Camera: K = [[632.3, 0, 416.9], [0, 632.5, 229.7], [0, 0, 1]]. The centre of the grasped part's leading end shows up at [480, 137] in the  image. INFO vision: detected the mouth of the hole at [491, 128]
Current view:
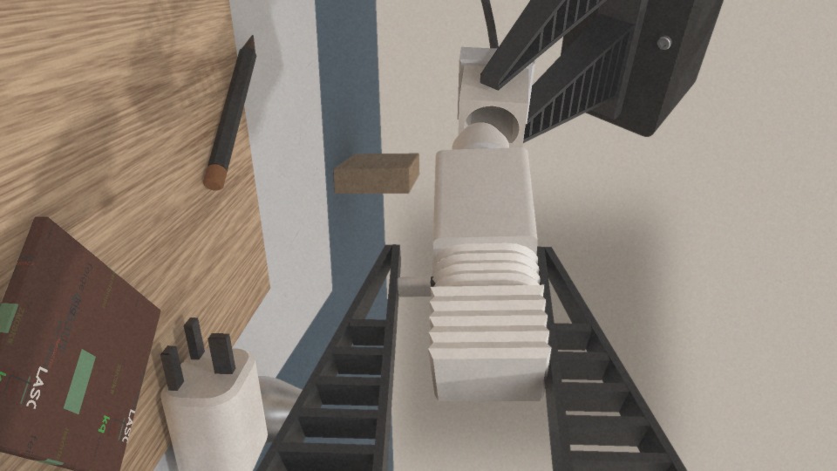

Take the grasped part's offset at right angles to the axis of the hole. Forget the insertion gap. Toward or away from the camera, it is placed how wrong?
Too much toward the camera
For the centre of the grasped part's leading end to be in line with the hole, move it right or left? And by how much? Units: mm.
right, 2.7 mm
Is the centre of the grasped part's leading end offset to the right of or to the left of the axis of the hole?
left
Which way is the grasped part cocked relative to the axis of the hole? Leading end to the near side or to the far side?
near side
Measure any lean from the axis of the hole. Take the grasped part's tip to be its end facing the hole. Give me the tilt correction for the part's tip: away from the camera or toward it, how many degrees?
Away from the camera, 2°
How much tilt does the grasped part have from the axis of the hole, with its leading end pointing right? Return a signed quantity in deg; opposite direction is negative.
-5
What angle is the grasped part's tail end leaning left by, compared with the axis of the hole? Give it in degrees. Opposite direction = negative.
-5
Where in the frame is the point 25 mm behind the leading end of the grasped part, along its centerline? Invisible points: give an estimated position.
[482, 210]
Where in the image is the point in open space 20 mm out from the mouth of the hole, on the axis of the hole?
[487, 178]
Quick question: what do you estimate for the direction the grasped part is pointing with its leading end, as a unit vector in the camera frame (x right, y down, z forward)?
[0.04, -0.76, 0.65]
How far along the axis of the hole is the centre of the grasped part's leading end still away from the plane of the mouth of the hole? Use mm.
13.5 mm
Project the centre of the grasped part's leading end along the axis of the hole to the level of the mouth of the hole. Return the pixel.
[483, 105]
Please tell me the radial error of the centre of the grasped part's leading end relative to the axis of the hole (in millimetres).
8.0 mm
